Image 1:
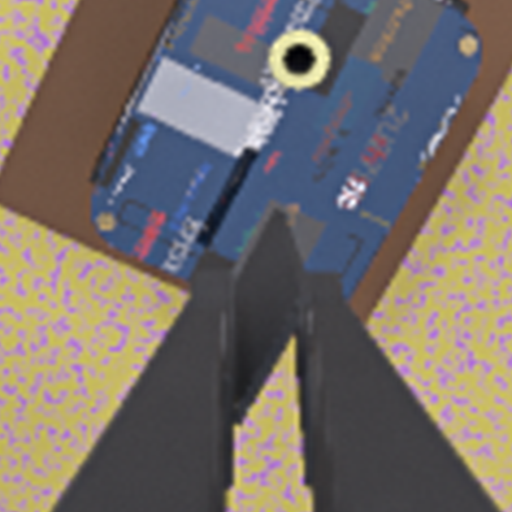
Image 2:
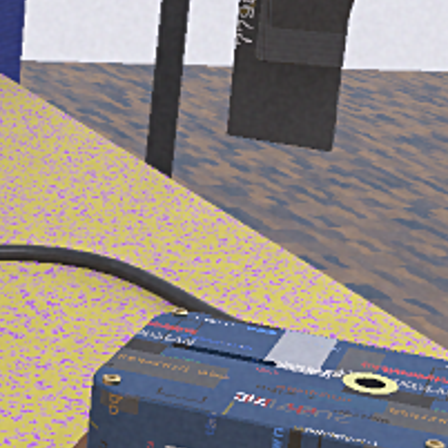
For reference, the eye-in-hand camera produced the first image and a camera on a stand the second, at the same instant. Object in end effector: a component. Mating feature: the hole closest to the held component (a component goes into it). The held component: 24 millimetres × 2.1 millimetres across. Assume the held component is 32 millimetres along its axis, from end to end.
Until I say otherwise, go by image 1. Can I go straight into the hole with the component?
No. Swing the component's rear end 4 degrees left and 2 degrees toward the camera, pivoting on its leading end. Move the component 4 mm left and 6 mm away from the camera. Then push it straight in.
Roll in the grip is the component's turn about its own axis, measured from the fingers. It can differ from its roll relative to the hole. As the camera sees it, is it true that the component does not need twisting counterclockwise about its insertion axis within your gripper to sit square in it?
No
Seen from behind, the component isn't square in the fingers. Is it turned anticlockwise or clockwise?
clockwise
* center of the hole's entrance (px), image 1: (226, 197)
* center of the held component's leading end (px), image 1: (248, 268)
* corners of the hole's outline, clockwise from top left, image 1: (245, 144), (260, 151), (208, 248), (194, 241)
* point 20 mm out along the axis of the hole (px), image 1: (227, 231)
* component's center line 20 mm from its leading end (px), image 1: (261, 324)
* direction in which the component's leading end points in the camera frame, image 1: [-0.12, -0.22, 0.97]
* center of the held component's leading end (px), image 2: (279, 142)
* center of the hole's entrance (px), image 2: (223, 354)
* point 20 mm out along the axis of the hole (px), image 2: (232, 272)
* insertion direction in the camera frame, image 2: [-0.10, 0.97, 0.24]
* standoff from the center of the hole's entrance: 52 mm
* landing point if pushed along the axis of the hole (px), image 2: (253, 360)
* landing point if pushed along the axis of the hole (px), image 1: (243, 170)
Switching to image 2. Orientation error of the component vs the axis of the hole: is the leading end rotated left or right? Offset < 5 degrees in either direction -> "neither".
neither
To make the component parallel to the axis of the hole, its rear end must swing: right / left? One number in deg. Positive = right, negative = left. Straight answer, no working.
1
